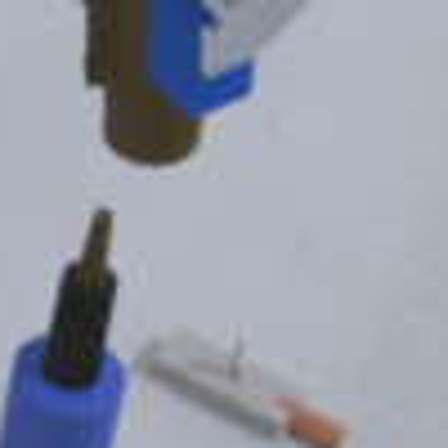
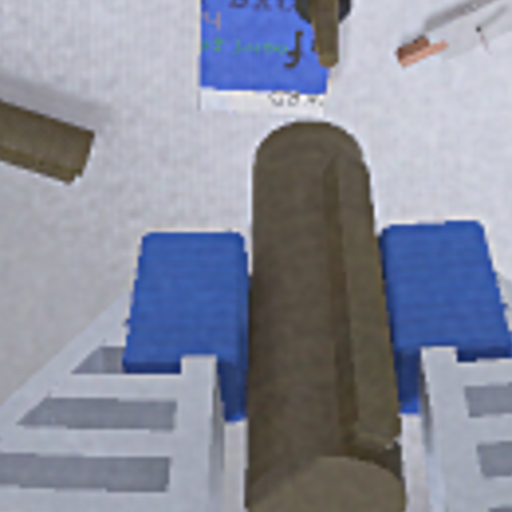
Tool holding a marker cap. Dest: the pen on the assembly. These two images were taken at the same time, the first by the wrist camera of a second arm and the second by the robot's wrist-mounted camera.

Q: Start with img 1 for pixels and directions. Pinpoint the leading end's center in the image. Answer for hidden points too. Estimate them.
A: (151, 133)

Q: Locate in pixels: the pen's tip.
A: (104, 213)

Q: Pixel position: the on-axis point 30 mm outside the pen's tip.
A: (146, 18)

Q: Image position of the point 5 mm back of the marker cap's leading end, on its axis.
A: (153, 102)

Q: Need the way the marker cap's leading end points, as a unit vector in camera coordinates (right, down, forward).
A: [0.08, 0.74, 0.67]

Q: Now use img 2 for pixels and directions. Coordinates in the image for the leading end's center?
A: (309, 164)

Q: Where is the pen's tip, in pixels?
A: (328, 60)

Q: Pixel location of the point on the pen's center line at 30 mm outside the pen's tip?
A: (344, 265)

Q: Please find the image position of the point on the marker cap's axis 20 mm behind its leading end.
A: (315, 294)

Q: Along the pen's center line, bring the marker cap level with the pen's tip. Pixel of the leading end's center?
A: (304, 76)

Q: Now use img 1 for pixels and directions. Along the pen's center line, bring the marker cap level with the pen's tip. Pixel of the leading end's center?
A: (131, 223)

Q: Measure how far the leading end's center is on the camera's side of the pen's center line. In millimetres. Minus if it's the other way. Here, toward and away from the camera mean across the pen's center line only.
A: 1

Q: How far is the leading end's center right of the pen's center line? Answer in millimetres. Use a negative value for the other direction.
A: 3

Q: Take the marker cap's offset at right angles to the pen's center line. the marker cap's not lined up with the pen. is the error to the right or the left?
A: to the right

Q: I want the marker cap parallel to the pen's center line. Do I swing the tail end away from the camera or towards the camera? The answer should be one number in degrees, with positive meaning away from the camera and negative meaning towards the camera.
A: 6.1

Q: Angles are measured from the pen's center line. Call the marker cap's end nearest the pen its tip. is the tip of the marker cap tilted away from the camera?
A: yes

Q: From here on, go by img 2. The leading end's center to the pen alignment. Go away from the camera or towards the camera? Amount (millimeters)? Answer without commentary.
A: Towards, 2 mm

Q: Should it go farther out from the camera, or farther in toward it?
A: Farther in toward the camera, 2 mm.
